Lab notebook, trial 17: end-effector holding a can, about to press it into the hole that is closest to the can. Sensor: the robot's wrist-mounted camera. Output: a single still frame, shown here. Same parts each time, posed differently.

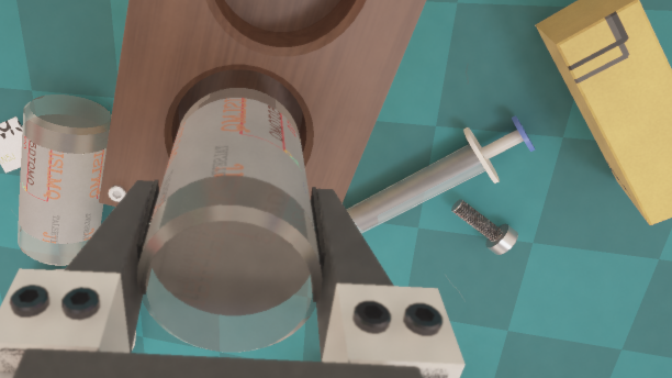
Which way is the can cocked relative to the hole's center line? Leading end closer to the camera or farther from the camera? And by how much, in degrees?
0°

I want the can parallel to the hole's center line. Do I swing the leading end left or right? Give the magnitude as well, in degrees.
0°

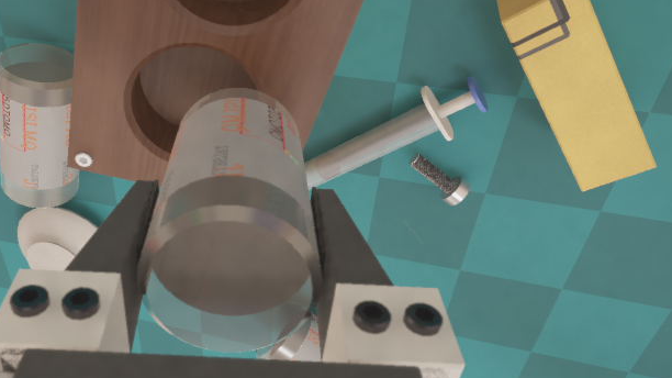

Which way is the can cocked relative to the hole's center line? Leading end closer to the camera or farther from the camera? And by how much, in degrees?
10° farther

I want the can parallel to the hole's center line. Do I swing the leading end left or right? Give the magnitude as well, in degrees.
1° left

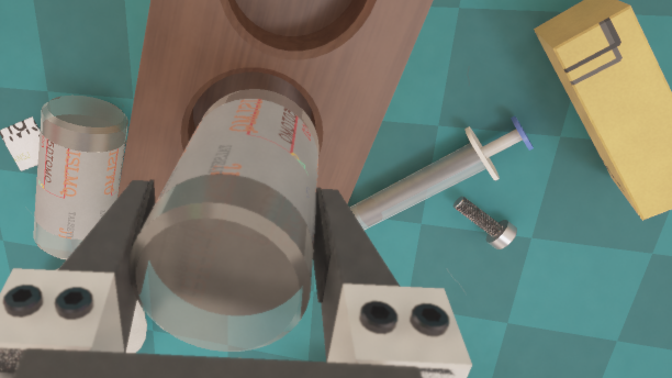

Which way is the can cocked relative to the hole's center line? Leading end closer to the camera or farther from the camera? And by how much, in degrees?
1° farther

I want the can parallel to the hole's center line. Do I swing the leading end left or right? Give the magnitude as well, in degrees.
7° left
